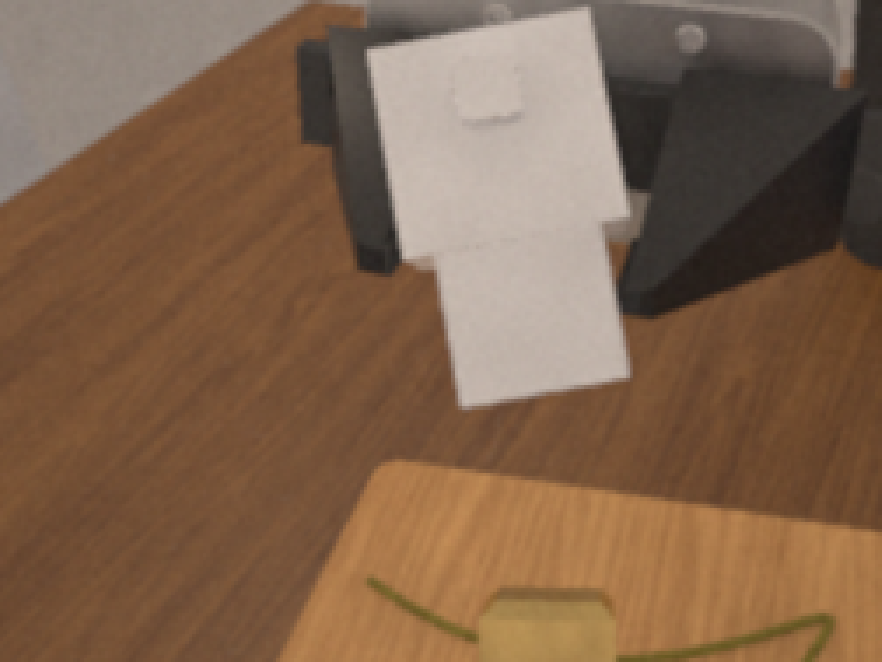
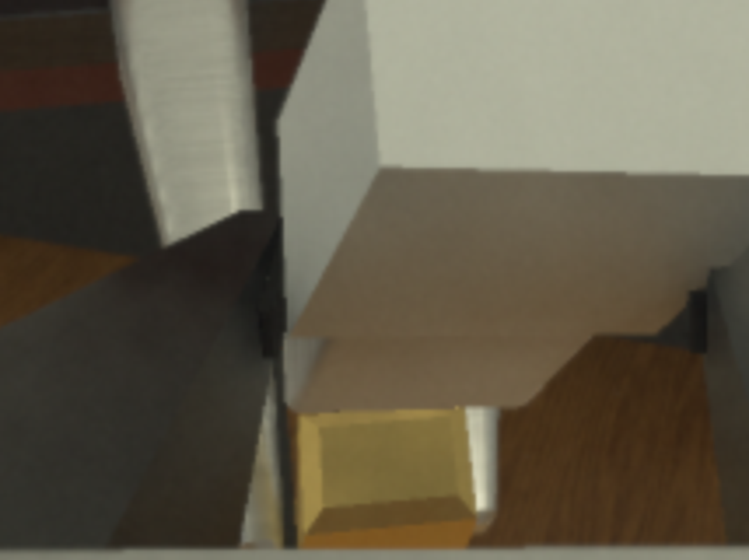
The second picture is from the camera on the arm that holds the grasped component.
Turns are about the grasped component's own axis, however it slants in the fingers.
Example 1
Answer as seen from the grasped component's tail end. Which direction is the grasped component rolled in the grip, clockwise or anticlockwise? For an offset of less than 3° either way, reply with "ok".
anticlockwise

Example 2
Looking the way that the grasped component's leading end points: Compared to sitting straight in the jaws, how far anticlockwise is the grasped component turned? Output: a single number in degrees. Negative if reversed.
8
